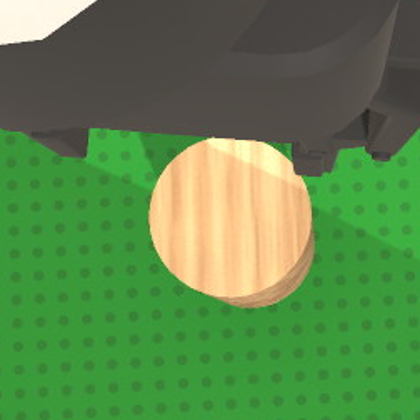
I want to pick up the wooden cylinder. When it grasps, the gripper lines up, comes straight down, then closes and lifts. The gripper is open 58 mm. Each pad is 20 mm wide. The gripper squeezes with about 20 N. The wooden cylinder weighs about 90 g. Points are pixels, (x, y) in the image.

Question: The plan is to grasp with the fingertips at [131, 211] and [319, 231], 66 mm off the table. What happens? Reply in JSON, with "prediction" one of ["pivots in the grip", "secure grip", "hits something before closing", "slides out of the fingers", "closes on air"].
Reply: {"prediction": "secure grip"}
